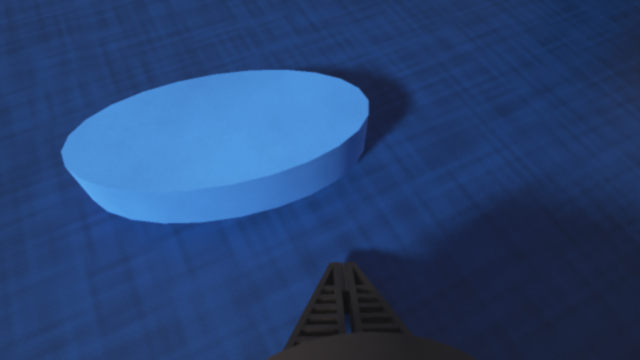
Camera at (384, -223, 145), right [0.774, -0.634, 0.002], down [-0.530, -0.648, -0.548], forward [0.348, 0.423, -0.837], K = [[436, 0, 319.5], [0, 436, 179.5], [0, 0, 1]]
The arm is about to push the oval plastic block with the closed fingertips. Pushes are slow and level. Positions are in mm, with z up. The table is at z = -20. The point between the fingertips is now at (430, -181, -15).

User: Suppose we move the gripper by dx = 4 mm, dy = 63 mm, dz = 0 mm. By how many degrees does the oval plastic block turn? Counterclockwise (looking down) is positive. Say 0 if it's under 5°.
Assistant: 7

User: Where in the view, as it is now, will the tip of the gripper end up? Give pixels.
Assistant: (256, 163)

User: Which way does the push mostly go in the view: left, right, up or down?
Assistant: up

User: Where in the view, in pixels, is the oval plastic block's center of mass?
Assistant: (226, 143)

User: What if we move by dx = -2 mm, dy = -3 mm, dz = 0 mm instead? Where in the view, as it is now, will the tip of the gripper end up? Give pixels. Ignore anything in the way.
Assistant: (343, 283)
